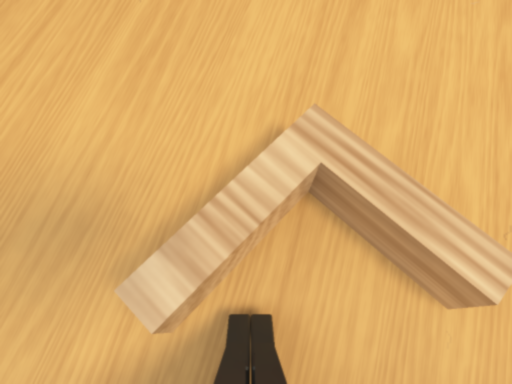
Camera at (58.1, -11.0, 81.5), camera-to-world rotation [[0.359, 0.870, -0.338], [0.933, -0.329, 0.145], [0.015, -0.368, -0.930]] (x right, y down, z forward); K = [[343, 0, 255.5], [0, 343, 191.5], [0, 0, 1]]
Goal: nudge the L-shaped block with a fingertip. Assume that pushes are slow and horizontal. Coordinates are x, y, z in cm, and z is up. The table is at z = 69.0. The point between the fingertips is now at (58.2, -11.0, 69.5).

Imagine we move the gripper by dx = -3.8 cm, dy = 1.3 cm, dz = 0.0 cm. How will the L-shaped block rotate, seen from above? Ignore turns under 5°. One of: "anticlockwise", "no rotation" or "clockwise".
clockwise

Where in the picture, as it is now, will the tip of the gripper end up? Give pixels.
(247, 213)

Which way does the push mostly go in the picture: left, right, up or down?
up

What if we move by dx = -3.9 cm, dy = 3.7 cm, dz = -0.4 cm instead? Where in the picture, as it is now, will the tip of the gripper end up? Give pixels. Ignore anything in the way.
(303, 194)

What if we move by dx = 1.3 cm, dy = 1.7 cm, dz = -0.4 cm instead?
(312, 349)
